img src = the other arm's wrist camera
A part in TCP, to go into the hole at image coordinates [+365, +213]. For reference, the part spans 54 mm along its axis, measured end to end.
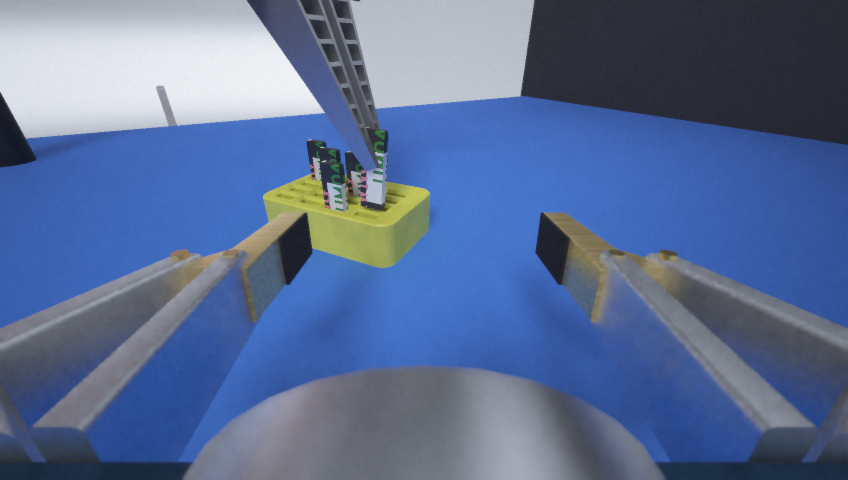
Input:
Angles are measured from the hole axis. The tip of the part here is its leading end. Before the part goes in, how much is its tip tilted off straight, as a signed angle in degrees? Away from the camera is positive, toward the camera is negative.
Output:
-3°

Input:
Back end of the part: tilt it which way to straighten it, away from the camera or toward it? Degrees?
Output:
Toward the camera, 3°

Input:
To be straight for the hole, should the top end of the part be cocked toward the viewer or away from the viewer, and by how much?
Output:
Toward the viewer, 3°

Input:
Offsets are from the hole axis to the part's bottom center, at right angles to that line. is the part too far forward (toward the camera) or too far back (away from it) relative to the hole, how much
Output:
too far back, 2.5 mm

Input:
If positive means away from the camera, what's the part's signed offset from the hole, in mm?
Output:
+2.5 mm

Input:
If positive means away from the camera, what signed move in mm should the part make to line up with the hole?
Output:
-2.5 mm

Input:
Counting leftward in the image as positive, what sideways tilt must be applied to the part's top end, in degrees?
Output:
5°

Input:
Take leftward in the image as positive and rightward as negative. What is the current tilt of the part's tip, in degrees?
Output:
5°

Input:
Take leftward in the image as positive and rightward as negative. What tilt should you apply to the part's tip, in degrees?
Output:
-5°

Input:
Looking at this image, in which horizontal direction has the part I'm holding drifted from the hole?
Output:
To the right.

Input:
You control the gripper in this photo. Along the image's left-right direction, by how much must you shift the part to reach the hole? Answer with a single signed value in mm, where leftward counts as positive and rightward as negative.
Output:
+5.2 mm

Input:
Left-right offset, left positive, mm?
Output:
-5.2 mm
